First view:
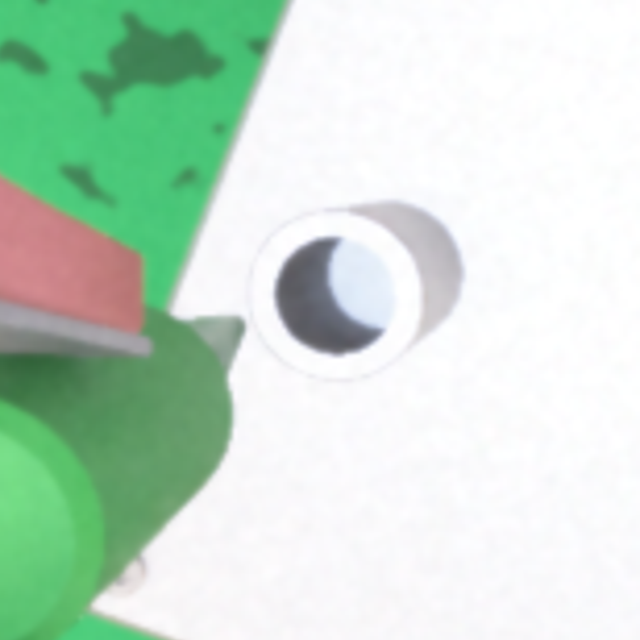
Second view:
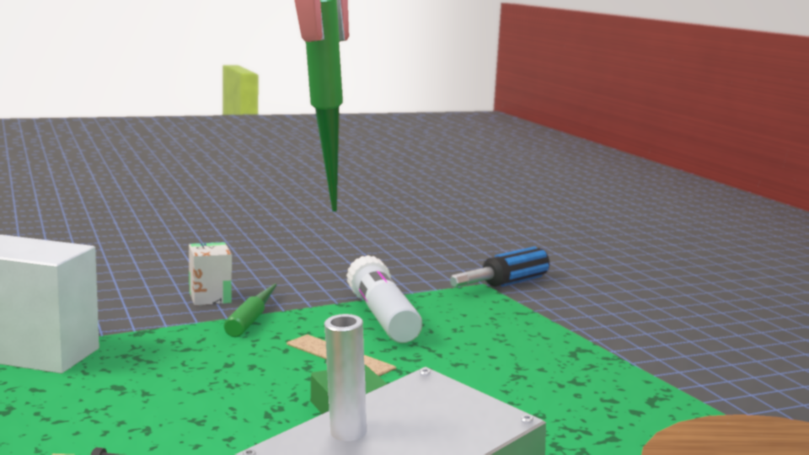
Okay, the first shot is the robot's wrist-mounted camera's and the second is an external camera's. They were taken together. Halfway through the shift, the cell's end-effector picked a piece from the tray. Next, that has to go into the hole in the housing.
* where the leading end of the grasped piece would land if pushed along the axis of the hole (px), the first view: (314, 294)
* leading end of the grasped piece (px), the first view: (233, 326)
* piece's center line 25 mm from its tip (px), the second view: (329, 146)
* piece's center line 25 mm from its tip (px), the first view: (171, 372)
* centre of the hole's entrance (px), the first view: (335, 296)
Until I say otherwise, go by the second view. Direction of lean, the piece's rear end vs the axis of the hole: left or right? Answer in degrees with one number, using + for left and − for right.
1.3
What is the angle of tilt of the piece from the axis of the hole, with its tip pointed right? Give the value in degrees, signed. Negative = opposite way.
1.3
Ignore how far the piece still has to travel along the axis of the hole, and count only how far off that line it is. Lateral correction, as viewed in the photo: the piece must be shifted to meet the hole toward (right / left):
Right
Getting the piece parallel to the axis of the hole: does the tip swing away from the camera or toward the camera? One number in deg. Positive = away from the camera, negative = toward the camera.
-2.6
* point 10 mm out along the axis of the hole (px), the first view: (321, 302)
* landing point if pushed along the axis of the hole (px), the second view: (339, 320)
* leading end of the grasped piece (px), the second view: (334, 211)
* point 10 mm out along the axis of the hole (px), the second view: (342, 297)
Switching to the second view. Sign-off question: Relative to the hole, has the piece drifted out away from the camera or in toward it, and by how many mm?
Out away from the camera, 1.0 mm
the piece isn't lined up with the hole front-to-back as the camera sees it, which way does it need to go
forward, toward the camera
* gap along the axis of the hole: 0.0445 m
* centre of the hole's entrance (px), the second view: (343, 321)
